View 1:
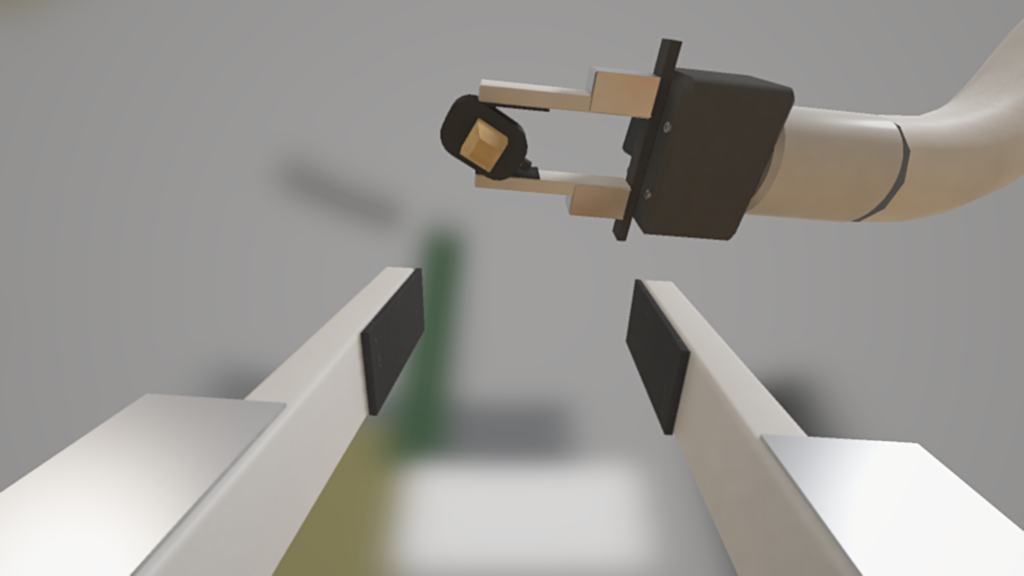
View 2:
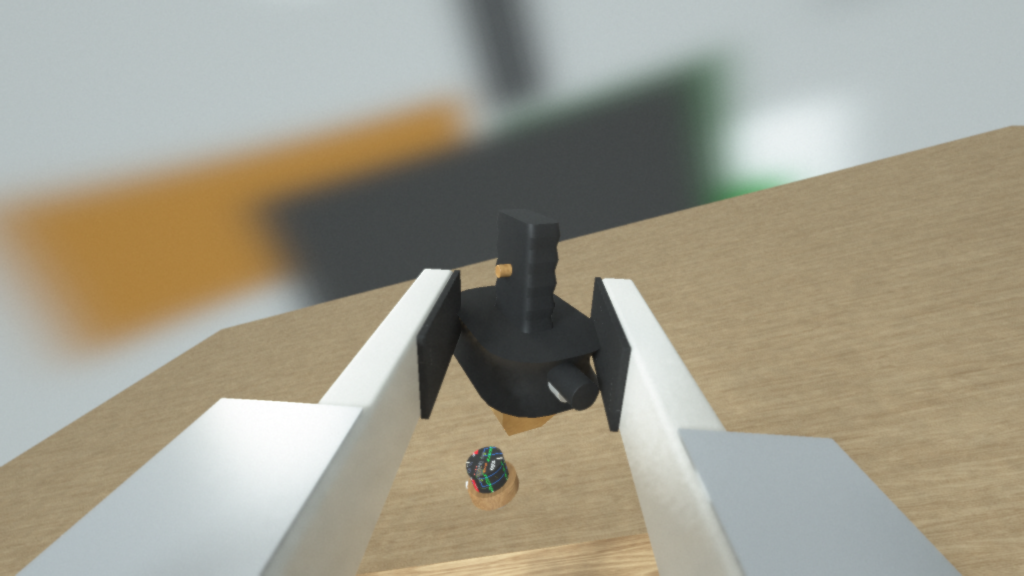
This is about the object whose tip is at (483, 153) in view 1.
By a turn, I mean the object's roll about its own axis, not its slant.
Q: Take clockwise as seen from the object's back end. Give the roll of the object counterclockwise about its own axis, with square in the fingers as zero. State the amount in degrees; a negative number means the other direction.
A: 28
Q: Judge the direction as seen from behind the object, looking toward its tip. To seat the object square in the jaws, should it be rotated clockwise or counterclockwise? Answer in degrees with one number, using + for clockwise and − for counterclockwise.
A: 28
